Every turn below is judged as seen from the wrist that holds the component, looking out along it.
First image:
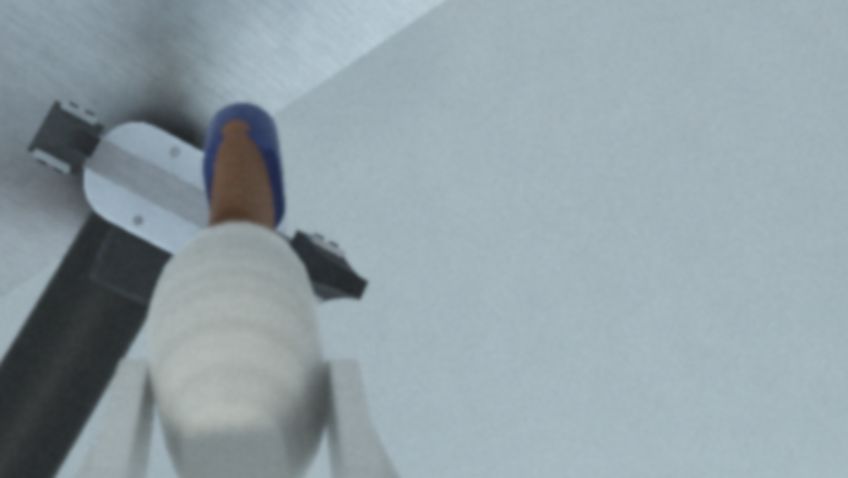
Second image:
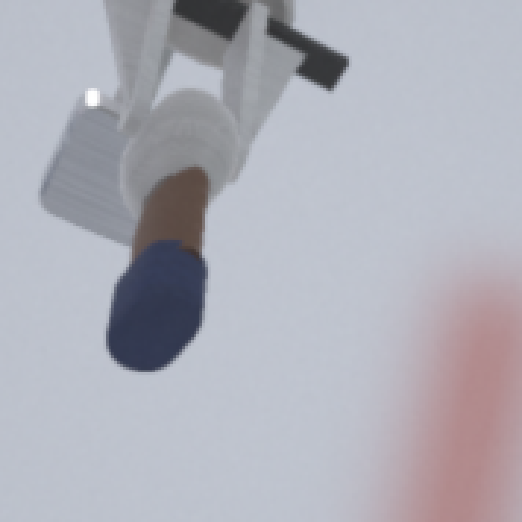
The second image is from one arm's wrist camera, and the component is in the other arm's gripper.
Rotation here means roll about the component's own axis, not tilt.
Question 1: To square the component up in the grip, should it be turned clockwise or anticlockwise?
Clockwise
